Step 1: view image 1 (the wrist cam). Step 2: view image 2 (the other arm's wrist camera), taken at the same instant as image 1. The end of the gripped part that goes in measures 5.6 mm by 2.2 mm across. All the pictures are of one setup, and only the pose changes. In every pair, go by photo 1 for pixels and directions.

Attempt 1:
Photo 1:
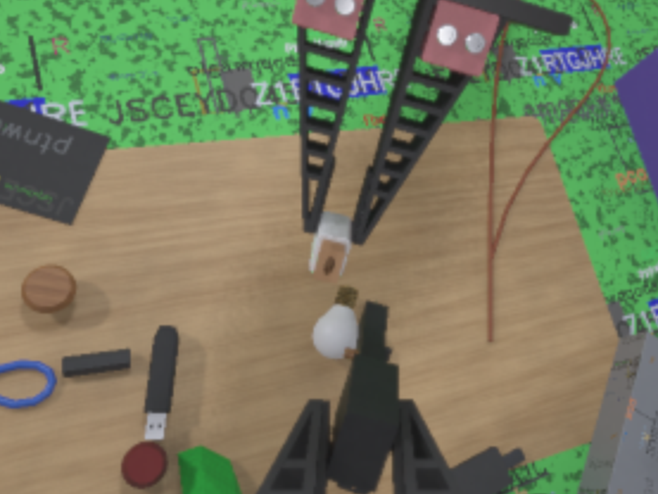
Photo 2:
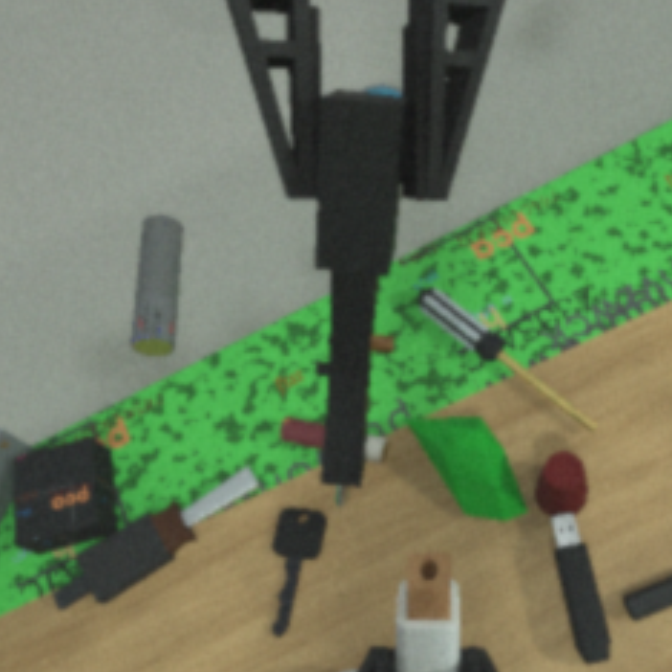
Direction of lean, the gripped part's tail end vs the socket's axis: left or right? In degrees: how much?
Left, 4°

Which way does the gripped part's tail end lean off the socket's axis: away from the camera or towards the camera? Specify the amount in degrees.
Towards, 6°

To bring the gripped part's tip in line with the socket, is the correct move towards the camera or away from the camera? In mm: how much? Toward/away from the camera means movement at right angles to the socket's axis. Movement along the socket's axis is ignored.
Towards, 8 mm

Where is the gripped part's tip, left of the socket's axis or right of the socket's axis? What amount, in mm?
Right, 13 mm
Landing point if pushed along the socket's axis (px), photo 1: (373, 289)

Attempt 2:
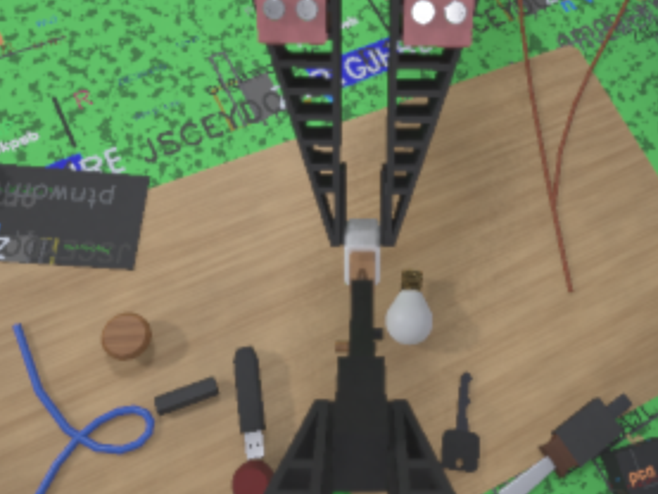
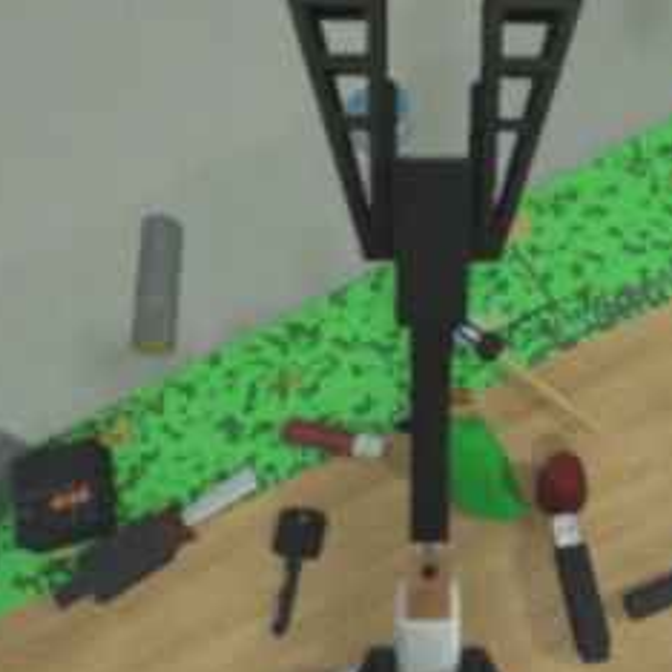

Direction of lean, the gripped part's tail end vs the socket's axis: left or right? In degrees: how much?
0°

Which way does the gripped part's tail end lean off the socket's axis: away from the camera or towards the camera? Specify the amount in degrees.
0°

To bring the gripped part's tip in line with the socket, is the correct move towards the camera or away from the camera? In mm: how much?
0 mm

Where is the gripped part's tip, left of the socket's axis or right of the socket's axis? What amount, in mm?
0 mm
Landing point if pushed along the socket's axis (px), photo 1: (362, 277)
